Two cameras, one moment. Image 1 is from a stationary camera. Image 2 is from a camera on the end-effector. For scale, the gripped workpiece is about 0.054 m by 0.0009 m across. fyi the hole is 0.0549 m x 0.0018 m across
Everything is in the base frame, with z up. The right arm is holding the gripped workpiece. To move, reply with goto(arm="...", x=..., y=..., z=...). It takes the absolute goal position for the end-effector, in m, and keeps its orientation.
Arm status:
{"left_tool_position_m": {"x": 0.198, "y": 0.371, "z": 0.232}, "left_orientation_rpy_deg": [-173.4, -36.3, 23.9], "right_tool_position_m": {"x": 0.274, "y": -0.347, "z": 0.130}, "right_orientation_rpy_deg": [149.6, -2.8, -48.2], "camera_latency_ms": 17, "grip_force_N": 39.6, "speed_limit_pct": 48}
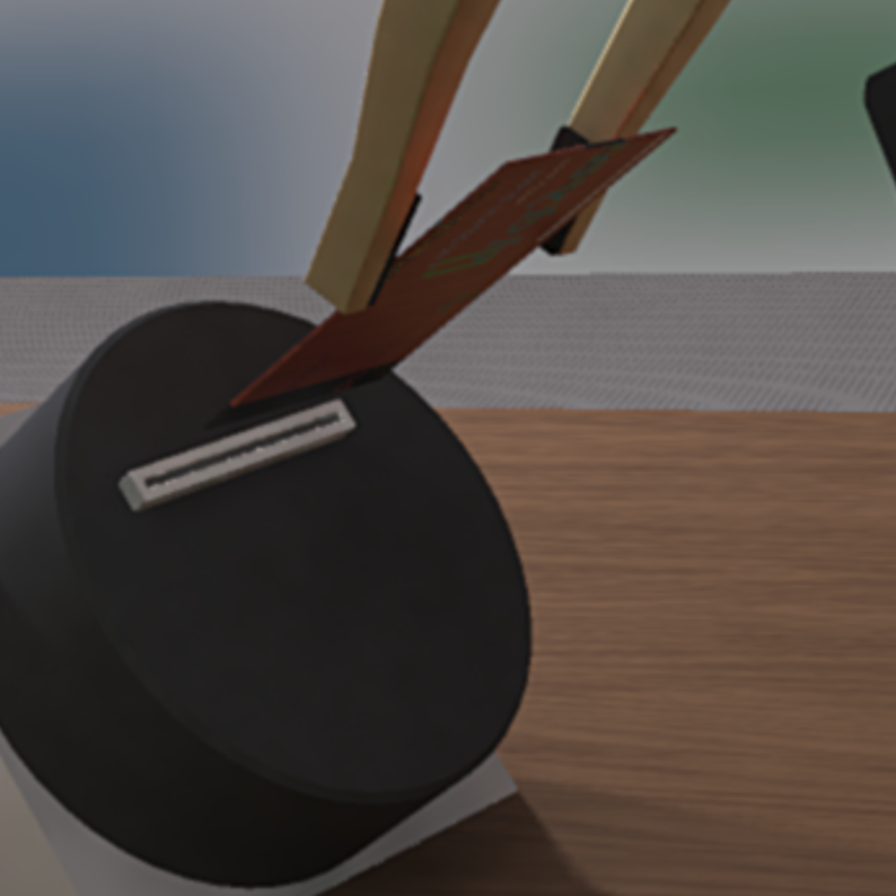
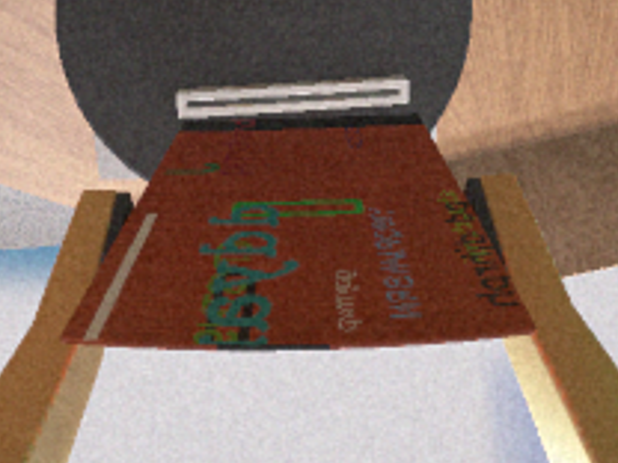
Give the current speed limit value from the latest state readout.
48%
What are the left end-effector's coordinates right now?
{"x": 0.198, "y": 0.371, "z": 0.232}
